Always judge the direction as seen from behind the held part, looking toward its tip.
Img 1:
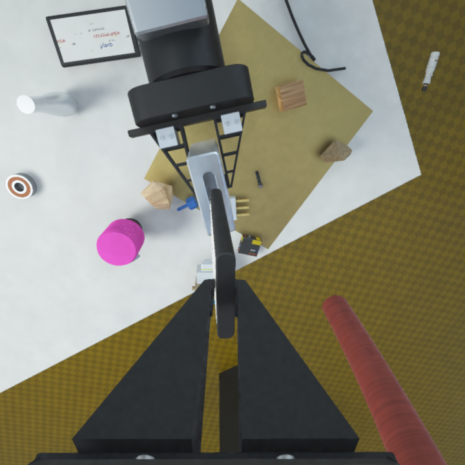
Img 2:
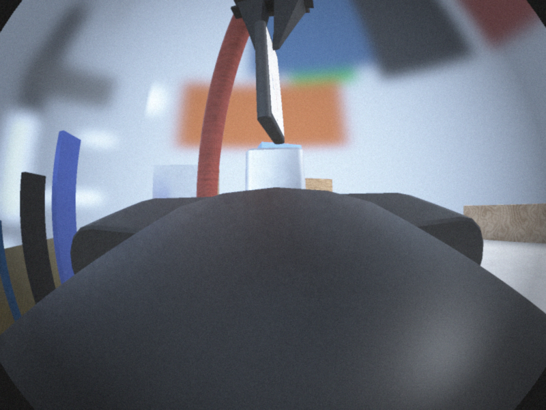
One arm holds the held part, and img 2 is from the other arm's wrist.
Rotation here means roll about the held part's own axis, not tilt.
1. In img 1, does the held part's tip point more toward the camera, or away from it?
Away
